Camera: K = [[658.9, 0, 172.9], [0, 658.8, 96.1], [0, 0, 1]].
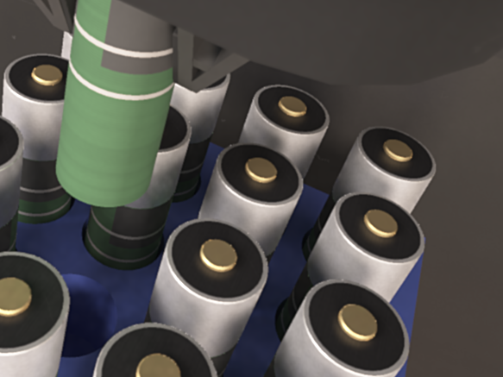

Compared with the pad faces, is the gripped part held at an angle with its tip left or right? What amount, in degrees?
Right, 3°
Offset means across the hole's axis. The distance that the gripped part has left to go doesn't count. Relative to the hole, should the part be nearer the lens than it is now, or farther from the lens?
Nearer
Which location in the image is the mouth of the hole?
(70, 313)
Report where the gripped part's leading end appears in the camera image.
(103, 172)
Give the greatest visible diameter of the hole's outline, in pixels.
95 px
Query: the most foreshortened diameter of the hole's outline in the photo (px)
83 px
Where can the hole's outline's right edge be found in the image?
(117, 320)
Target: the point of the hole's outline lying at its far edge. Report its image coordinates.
(77, 274)
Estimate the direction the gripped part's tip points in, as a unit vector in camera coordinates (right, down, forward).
[-0.20, 0.78, 0.60]
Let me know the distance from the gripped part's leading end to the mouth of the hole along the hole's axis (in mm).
42.1 mm
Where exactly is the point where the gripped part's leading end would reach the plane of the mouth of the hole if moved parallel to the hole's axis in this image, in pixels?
(82, 287)
